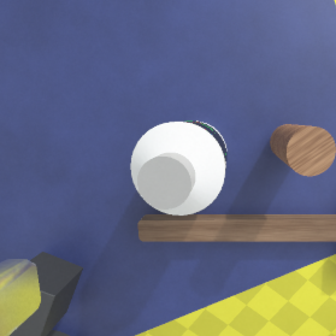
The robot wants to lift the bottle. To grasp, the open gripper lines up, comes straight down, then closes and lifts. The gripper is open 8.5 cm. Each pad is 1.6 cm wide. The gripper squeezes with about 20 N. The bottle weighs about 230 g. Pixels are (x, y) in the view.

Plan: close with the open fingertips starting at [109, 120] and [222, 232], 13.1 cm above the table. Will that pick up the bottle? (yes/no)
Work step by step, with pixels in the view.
Way in: clear.
The fingers overlap it by 1.0 cm from their tips.
Width at the pads: 2.7 cm
Once gripped, the pads press on it head-on.
Weight: about 230 g
Center of mass: [186, 162], 0.0 cm horizontally from the middle of where it's gripped
The pads can hold that.
Answer: yes
